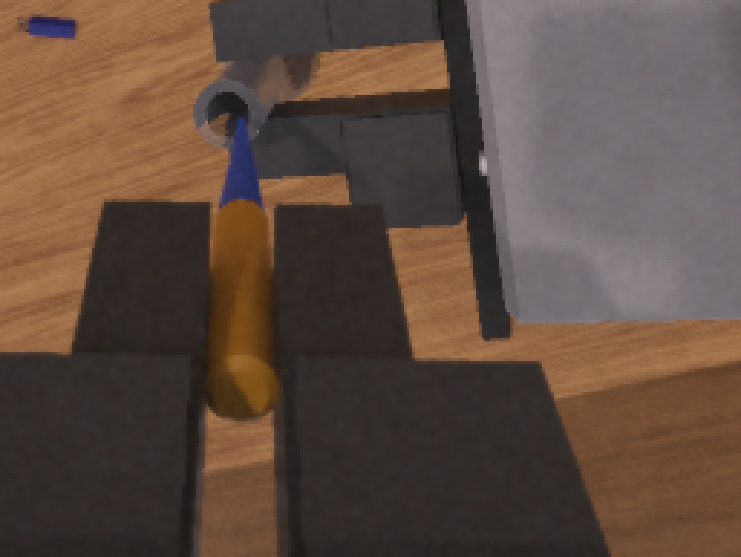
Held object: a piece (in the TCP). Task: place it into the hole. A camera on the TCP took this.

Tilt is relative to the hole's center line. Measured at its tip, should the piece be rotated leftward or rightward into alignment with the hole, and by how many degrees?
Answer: Rightward, 8.0°

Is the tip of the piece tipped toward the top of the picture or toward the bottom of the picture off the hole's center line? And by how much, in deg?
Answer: up, 7.6°

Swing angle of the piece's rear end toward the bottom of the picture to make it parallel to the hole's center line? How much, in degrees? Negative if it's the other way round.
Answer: -7.6

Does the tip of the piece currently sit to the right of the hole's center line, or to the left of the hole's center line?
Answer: right

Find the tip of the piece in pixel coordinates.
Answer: (241, 122)

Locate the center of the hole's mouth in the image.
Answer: (227, 114)

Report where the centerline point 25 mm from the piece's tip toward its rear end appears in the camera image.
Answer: (241, 178)

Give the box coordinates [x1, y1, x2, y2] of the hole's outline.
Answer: [205, 92, 250, 137]

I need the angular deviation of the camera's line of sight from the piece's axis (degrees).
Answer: 19.6°

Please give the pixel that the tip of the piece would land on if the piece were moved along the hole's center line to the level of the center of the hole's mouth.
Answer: (248, 113)
